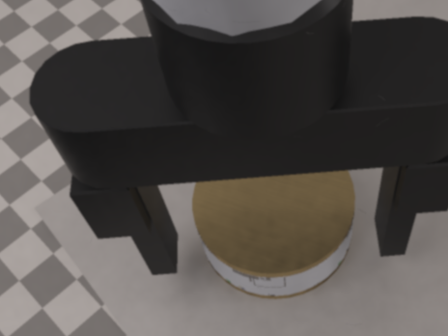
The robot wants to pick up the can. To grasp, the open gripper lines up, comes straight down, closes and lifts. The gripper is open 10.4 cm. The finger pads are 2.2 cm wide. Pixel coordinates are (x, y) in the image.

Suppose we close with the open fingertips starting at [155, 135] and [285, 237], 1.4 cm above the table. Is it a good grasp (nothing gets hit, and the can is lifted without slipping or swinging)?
No
